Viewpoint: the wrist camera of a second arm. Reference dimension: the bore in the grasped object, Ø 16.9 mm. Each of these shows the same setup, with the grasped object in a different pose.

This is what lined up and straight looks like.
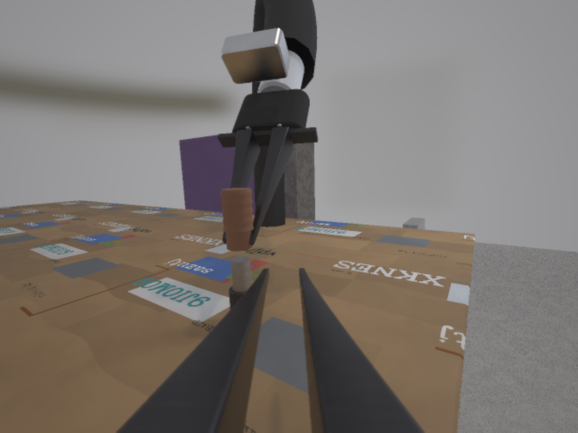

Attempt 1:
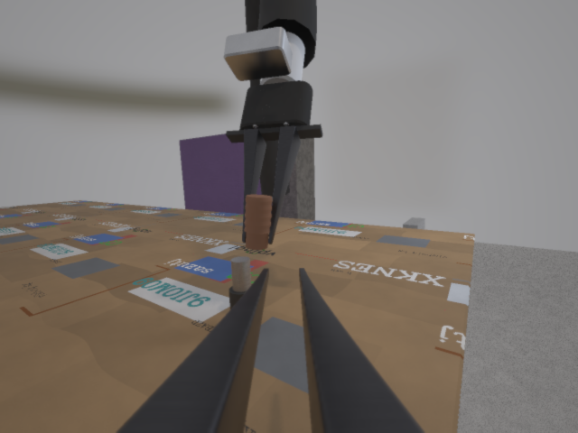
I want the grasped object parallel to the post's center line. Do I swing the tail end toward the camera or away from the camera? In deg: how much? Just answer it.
Away, 2°
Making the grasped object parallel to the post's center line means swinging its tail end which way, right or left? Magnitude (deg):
Left, 5°
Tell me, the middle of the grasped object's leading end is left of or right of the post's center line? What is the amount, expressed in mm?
Right, 15 mm
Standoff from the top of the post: 1 mm

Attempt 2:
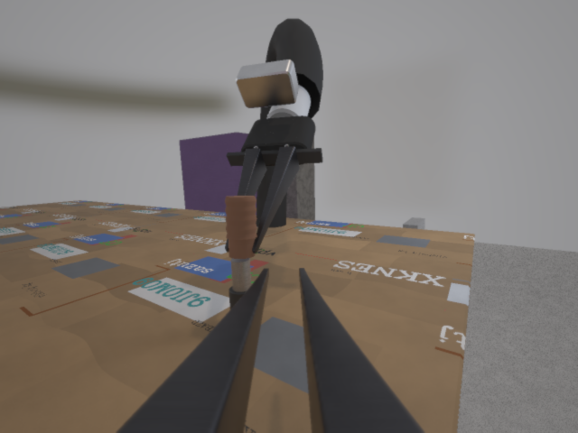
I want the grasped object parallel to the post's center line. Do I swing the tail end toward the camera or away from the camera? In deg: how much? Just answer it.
Toward, 3°
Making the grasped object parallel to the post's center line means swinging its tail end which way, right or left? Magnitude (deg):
Left, 2°
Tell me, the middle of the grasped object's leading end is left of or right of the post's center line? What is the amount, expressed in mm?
Right, 2 mm
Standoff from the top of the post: 4 mm
